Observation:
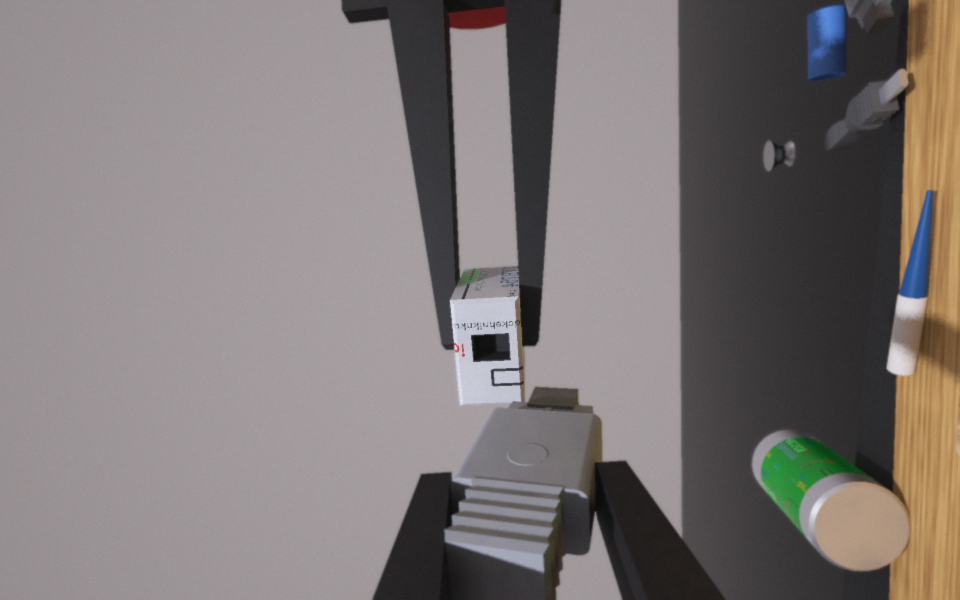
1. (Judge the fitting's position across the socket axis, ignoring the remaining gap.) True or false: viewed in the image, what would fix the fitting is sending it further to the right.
False
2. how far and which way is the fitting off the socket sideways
18.7 mm right
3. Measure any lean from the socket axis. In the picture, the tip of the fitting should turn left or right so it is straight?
left
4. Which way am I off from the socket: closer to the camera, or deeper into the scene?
Deeper into the scene.
